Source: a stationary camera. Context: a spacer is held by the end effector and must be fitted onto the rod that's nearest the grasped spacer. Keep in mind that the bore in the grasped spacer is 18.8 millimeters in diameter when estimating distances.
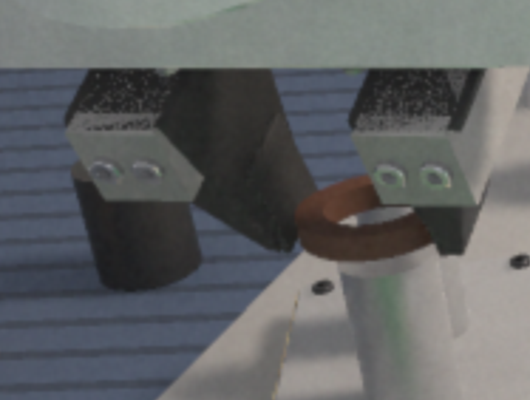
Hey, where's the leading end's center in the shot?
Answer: (380, 228)

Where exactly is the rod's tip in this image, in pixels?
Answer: (386, 256)

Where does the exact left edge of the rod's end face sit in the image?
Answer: (337, 265)

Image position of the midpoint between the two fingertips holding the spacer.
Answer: (378, 223)

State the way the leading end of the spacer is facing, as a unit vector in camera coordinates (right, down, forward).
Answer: [0.10, 0.87, 0.48]

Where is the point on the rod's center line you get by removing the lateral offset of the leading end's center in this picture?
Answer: (378, 215)

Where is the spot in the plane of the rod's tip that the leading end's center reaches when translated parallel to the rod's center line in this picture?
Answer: (388, 268)

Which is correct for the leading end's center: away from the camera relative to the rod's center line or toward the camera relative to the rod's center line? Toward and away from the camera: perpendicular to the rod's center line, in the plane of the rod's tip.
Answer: Toward

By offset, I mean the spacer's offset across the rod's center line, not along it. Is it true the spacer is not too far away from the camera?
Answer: Yes
